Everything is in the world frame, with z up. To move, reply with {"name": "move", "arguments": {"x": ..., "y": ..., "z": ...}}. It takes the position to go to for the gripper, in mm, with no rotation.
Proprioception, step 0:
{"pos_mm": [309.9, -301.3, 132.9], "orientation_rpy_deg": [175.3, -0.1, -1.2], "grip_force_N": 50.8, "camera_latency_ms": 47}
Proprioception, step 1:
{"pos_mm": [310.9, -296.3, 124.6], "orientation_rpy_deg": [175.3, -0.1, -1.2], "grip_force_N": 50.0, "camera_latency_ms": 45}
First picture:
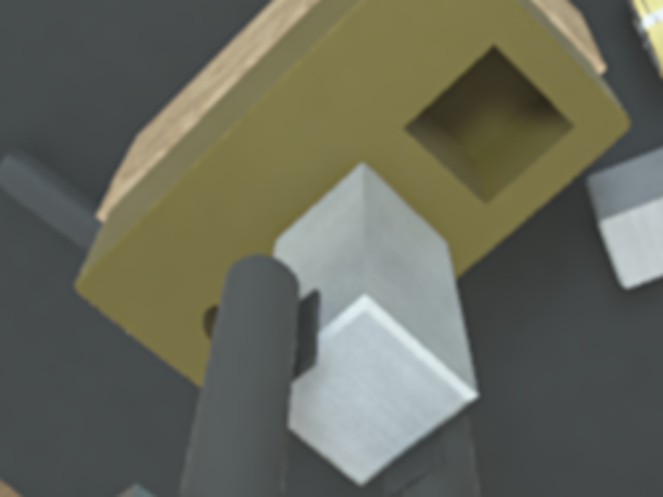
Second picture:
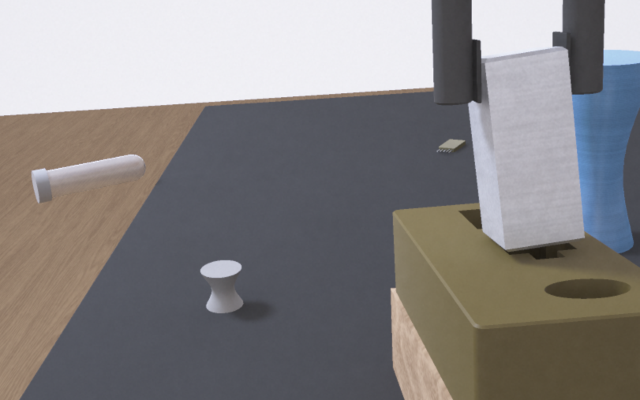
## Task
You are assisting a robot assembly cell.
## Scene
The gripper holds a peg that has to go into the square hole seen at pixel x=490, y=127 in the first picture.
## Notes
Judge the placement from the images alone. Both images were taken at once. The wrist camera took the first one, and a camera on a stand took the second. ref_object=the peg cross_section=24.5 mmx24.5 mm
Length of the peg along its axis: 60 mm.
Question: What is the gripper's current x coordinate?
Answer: 310.9 mm
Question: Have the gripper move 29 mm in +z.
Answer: {"name": "move", "arguments": {"x": 310.9, "y": -296.3, "z": 153.6}}
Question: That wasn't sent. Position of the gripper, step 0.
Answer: [309.9, -301.3, 132.9]
